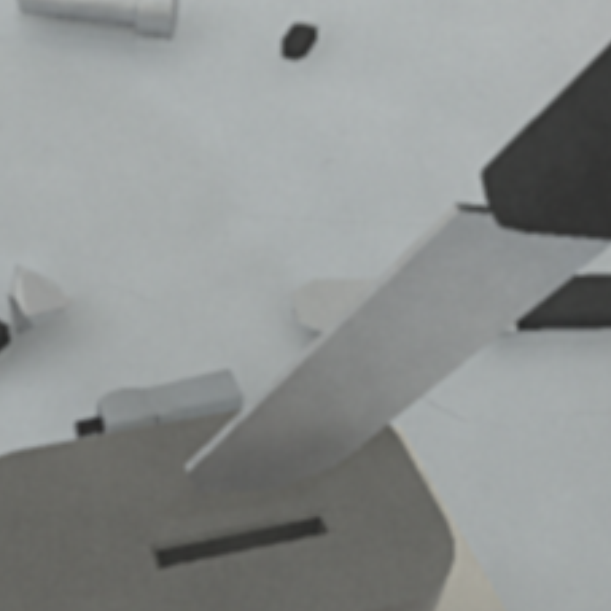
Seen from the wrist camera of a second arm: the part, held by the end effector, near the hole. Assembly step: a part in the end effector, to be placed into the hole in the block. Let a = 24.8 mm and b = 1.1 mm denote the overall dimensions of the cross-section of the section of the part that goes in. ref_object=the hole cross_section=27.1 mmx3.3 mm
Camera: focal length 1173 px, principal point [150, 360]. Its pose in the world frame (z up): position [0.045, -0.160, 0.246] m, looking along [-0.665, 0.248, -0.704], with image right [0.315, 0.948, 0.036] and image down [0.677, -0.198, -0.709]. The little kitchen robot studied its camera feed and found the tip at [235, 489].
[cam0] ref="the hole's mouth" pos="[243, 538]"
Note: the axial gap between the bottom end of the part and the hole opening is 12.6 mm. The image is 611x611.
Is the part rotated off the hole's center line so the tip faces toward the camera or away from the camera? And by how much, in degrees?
Away, 7 degrees
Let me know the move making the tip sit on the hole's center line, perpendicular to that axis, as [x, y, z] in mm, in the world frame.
[0.0, 2.4, 0.0]
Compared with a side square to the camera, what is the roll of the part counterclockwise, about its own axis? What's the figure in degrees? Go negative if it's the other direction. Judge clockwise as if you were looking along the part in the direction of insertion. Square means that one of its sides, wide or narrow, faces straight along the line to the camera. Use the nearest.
-31
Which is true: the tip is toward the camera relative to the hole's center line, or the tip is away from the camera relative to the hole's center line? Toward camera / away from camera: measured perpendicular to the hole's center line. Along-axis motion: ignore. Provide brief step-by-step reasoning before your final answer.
Tip at [235, 489], hole at [243, 538]
Gap along the axis ≈ 12.6 mm
Pushed straight in, it lands at [228, 541]
Its miss has a component of 5.7 px toward the camera
Scale that way ≈ 5.28 px/mm
Offset = 5.7 / 5.28 = 1.1 mm
=> Toward
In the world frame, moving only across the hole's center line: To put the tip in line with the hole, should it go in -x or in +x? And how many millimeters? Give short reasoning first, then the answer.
Move right ≈ 2.1 mm, along [0.47, 0.88, 0.00]
Move away from the camera ≈ 1.1 mm, along [-0.88, 0.47, 0.00]
x: 2.1 × 0.47 + 1.1 × -0.88 = 0.0 mm
=> 0.0 mm
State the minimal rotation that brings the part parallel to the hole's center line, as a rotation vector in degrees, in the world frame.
[19, -18, 0]
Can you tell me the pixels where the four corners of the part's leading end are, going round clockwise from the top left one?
[194, 490], [274, 486], [275, 489], [195, 493]
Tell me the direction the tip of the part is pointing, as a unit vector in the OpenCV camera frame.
[-0.42, 0.50, 0.76]
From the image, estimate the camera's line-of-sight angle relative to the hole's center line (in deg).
37 degrees
